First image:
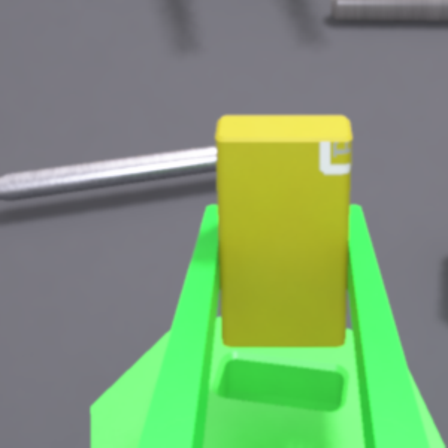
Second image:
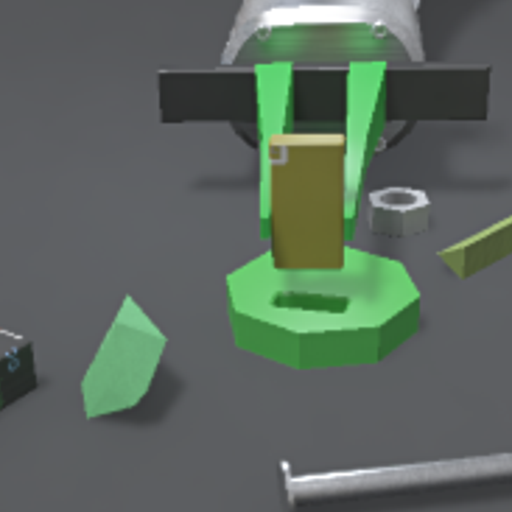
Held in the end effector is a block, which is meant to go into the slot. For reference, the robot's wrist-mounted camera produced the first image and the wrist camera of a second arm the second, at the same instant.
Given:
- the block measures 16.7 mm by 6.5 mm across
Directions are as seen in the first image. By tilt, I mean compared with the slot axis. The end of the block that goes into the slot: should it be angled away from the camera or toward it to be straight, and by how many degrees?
Away from the camera, 2°

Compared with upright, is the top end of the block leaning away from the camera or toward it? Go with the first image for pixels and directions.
away

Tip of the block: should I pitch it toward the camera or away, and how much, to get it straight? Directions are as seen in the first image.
Away, 2°

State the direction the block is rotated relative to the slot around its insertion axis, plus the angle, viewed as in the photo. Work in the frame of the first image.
counterclockwise, 10°

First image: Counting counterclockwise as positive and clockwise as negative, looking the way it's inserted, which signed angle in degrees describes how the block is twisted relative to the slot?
10°

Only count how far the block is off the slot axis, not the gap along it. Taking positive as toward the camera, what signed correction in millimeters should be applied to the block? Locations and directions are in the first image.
-1.0 mm
